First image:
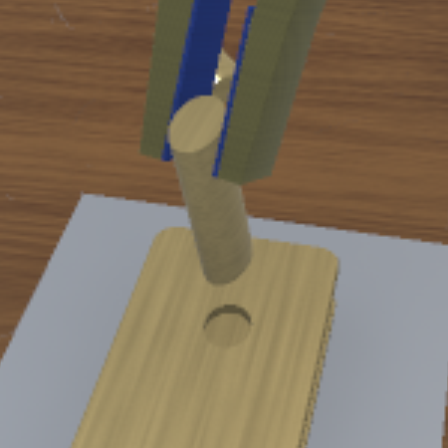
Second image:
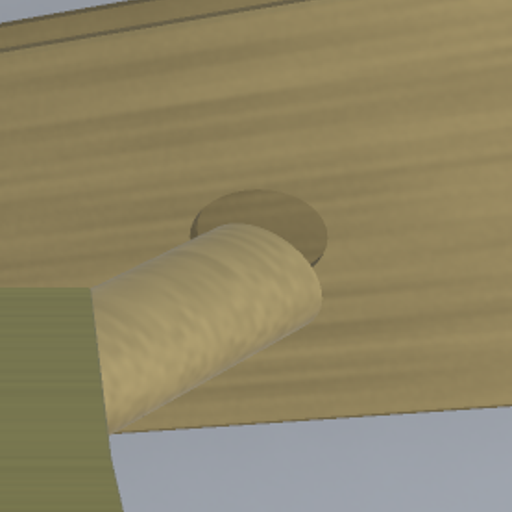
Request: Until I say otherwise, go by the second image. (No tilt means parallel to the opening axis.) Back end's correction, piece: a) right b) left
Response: a
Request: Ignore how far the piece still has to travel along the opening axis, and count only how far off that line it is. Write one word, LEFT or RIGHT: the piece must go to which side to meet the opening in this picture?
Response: LEFT
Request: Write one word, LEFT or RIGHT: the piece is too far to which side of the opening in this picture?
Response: RIGHT
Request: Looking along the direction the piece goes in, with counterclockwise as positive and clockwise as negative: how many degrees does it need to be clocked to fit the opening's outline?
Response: 17°
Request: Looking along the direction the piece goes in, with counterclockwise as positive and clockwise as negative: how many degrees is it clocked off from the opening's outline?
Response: -17°
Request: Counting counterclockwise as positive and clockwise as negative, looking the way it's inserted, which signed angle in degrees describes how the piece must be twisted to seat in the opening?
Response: 17°
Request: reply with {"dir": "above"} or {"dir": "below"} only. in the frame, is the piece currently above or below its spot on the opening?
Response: {"dir": "above"}
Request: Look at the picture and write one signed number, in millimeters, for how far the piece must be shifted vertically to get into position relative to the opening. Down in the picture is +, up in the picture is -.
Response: +2.4 mm
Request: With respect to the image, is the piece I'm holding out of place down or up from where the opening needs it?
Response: up
